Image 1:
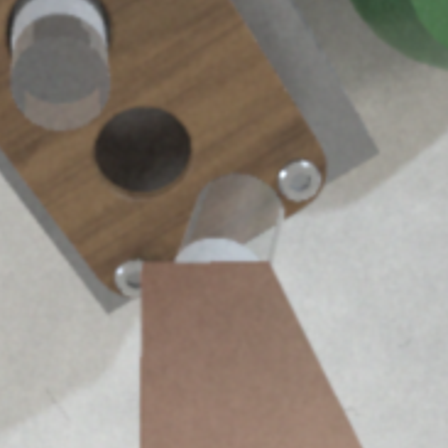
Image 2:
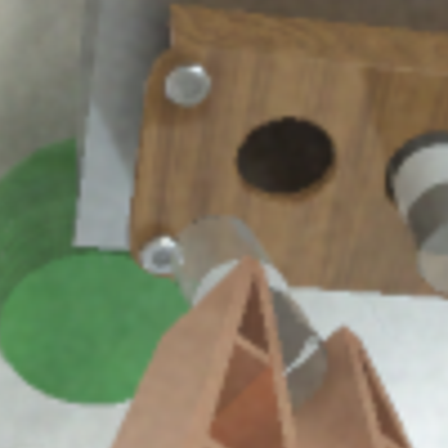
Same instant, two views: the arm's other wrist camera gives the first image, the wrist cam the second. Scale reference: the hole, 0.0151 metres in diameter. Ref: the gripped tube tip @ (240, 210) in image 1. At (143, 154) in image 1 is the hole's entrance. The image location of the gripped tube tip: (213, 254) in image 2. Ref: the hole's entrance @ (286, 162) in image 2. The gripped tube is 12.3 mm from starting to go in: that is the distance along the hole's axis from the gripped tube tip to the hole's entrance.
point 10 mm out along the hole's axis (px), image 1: (148, 181)
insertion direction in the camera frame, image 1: [-0.11, -0.43, 0.89]
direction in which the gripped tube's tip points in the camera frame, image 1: [0.17, -0.49, 0.86]
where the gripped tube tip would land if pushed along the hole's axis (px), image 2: (208, 207)
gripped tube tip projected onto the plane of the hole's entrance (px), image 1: (230, 175)
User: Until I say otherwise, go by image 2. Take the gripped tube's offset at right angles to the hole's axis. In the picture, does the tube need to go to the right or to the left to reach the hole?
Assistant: It needs to go to the right.
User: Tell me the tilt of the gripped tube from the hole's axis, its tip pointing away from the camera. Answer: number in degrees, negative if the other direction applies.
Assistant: +14
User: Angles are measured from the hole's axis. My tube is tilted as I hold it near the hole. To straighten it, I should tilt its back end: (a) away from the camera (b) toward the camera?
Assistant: a
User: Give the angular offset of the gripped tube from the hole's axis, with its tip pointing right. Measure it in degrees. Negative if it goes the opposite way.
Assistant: -9
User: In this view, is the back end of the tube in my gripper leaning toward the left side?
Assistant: No
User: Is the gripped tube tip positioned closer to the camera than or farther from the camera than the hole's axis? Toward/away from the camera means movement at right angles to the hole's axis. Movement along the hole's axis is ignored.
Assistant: farther
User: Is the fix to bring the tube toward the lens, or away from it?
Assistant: Toward the lens, 6 mm.
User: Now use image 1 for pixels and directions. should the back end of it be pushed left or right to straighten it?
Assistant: right
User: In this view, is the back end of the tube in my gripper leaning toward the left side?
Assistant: Yes
